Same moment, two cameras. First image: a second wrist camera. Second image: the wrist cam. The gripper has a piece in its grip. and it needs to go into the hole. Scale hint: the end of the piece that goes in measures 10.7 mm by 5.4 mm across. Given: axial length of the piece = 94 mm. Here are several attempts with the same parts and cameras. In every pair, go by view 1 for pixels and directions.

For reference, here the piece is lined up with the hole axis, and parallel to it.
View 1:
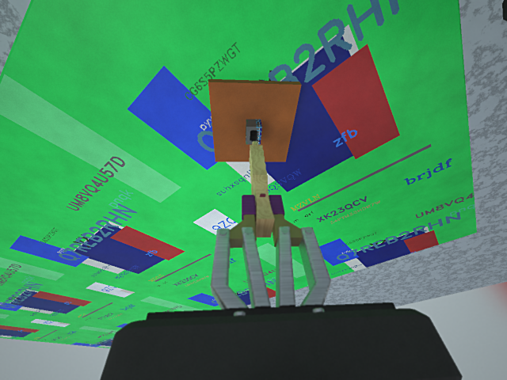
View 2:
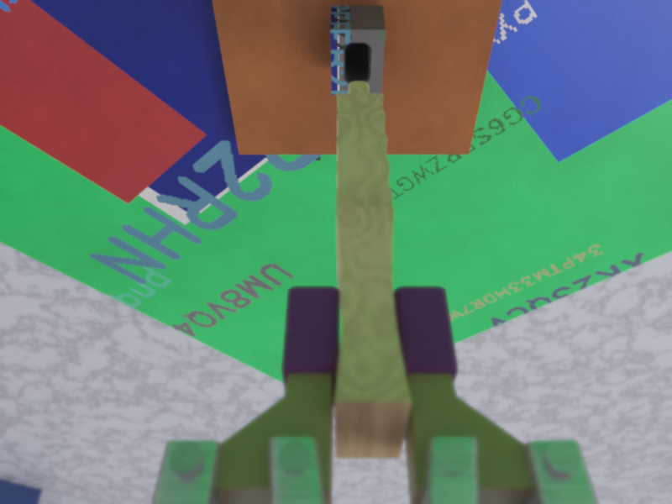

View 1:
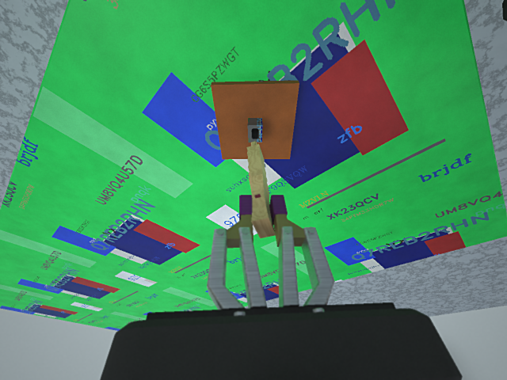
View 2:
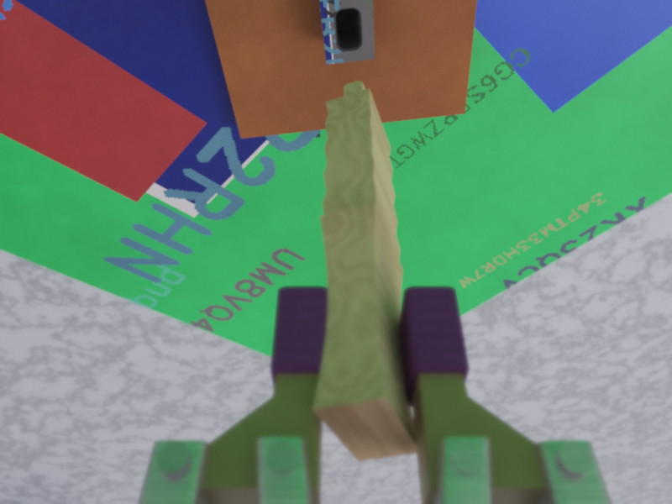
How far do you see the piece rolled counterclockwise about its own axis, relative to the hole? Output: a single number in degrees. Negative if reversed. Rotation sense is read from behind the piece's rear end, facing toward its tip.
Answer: 15

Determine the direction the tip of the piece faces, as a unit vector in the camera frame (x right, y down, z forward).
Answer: [-0.05, -0.72, 0.69]

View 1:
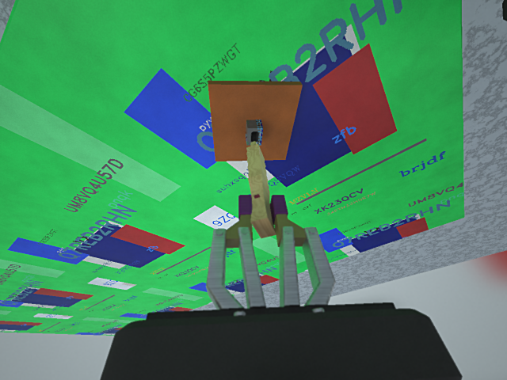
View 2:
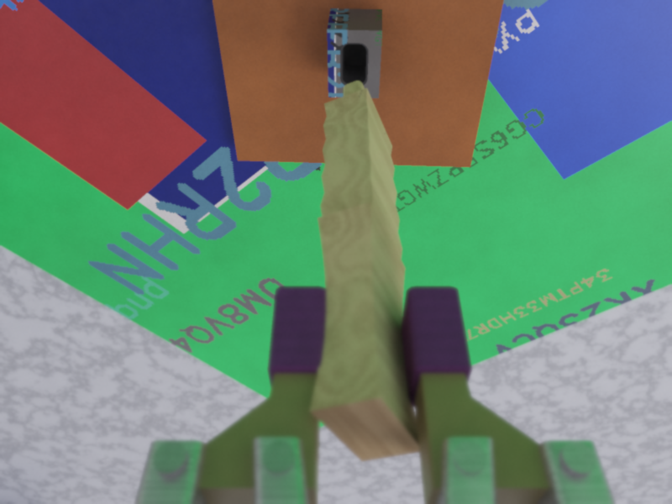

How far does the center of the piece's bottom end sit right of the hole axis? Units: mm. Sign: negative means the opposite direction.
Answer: -1.3

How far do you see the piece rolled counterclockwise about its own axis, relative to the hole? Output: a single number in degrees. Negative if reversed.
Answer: 23

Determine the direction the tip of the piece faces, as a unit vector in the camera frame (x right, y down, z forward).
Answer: [-0.05, -0.72, 0.69]

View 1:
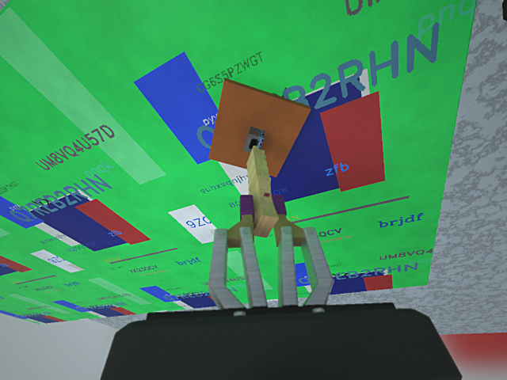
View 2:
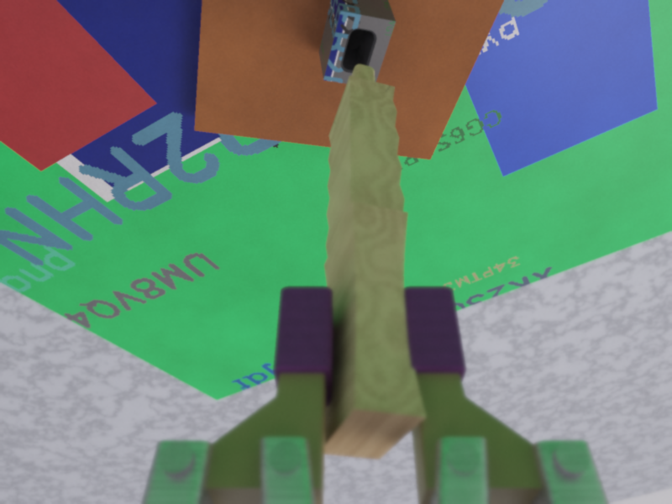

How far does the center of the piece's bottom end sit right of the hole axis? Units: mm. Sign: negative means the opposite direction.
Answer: 1.3

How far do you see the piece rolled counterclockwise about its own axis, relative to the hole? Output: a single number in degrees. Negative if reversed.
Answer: -2

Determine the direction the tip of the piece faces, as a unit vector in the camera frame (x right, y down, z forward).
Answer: [-0.06, -0.66, 0.74]

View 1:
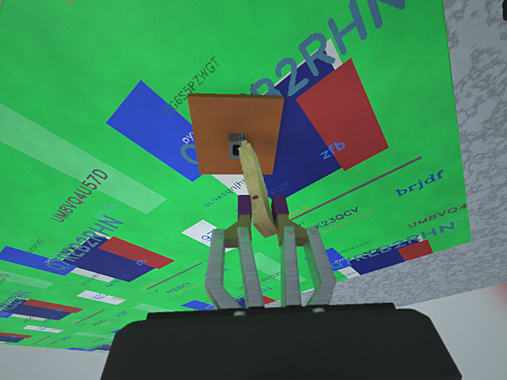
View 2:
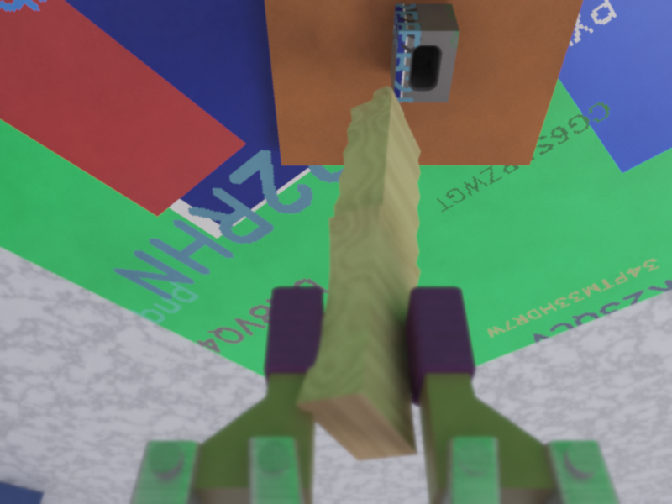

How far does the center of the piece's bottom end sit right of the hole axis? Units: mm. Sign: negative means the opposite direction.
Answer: 9.4

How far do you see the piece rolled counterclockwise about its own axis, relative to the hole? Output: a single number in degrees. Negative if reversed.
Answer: 27

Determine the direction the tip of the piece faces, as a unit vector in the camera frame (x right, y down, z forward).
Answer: [-0.16, -0.73, 0.67]

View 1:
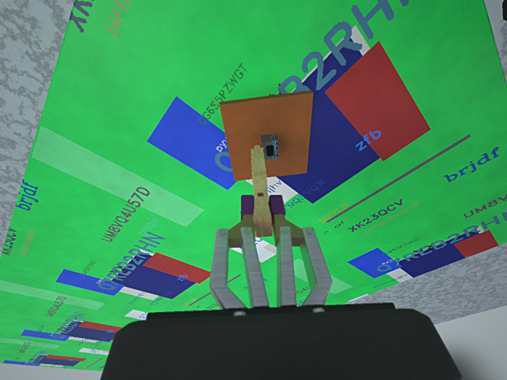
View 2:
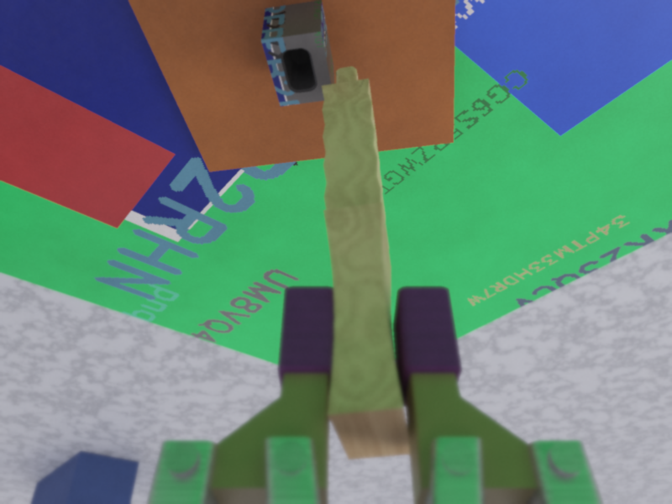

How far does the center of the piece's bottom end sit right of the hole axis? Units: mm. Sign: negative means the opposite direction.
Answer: -12.0

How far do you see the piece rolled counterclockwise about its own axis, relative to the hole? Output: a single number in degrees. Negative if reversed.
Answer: 0

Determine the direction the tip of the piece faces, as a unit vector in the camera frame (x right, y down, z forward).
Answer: [-0.02, -0.67, 0.74]
